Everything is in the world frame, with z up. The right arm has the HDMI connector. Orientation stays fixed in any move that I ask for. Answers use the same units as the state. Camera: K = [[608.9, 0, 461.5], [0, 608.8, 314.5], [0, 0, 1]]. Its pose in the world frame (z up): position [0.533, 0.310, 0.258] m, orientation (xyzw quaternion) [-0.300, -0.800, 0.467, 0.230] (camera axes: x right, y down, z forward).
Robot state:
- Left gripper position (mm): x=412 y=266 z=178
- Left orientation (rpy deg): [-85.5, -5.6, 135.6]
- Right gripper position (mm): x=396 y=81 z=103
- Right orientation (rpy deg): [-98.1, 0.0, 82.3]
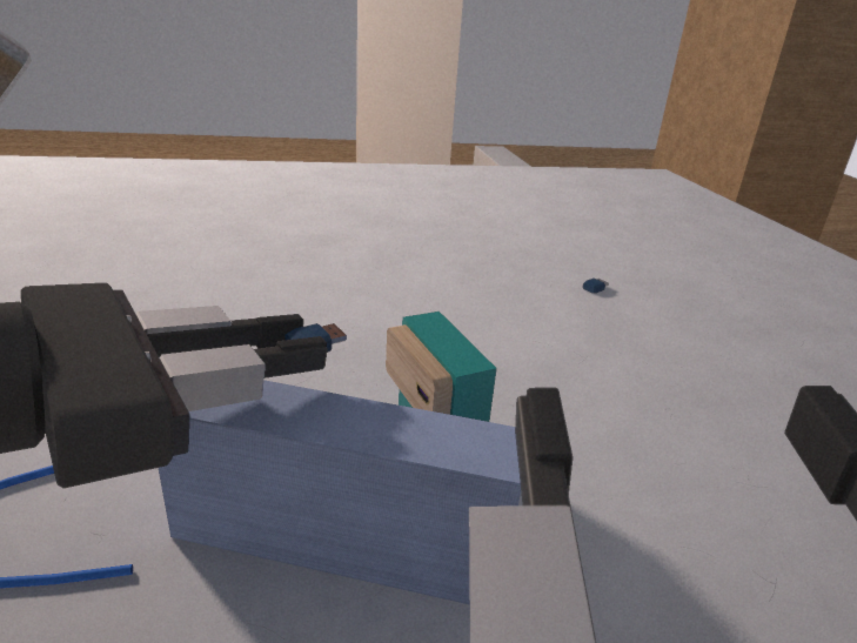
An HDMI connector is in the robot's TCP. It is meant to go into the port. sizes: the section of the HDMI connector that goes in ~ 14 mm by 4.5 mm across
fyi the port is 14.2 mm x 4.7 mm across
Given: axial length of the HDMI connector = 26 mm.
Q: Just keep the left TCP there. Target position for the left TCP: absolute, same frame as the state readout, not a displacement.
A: x=412 y=266 z=178
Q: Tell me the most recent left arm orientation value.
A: [-85.5, -5.6, 135.6]
